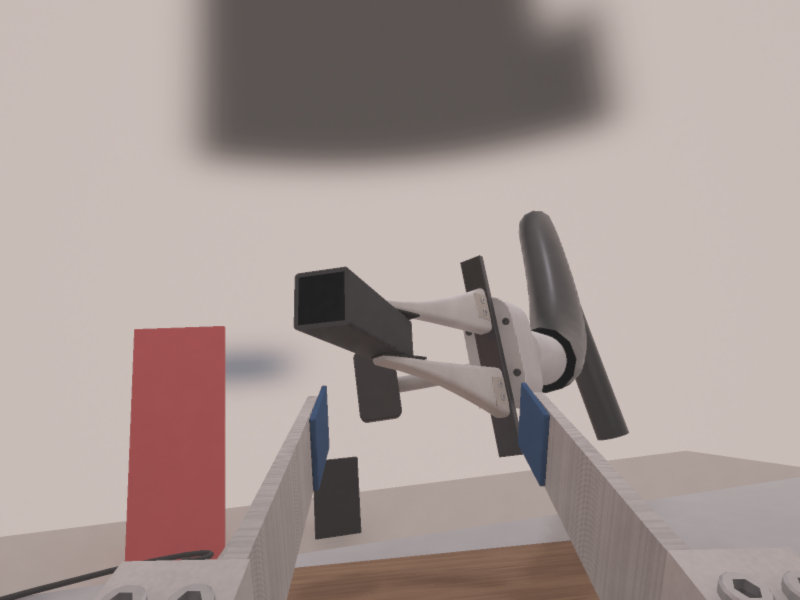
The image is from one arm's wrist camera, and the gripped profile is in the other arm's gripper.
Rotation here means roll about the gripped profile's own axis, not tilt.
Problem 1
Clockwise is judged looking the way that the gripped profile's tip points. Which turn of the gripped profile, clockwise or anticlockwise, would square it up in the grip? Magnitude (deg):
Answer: clockwise, 6 degrees

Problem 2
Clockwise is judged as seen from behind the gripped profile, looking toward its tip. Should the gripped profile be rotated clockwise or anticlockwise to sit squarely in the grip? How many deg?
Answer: clockwise, 6 degrees

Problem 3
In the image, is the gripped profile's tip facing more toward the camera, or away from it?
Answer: toward
